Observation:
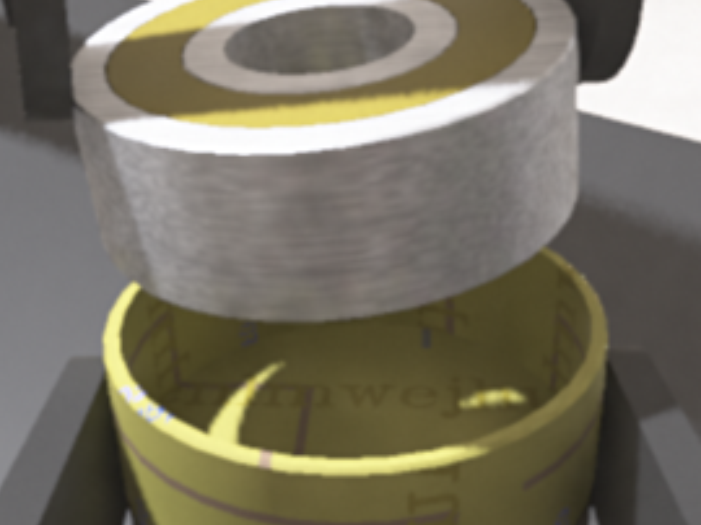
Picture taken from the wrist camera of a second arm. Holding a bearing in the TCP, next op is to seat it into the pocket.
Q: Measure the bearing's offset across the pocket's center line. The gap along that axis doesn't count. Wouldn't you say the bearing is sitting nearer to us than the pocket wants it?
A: No
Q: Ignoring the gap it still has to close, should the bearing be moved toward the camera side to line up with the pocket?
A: Yes
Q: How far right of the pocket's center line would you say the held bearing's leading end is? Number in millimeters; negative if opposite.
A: -1.3
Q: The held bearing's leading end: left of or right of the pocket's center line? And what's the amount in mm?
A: 1.3 mm left
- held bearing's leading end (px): (337, 190)
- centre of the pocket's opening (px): (354, 313)
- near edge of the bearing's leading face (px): (340, 318)
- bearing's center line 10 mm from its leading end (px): (326, 95)
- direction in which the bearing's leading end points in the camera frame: [0.10, 0.83, 0.55]
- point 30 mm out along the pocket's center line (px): (346, 18)
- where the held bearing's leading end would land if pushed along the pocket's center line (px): (341, 289)
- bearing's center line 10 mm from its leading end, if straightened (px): (334, 94)
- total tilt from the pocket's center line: 4°
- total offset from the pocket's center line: 5.1 mm
